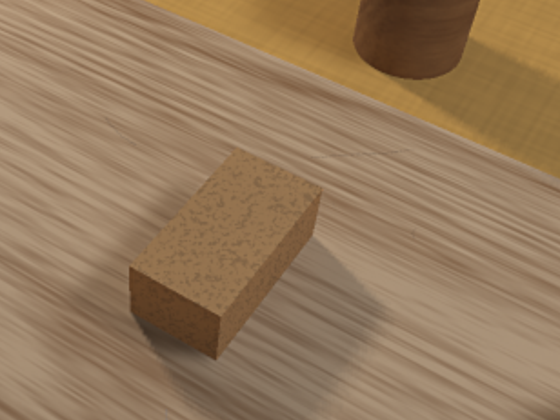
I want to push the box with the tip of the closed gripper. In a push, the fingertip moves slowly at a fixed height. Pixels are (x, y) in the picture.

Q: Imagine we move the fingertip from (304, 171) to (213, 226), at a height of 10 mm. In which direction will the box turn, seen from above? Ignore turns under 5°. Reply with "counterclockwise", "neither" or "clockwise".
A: counterclockwise
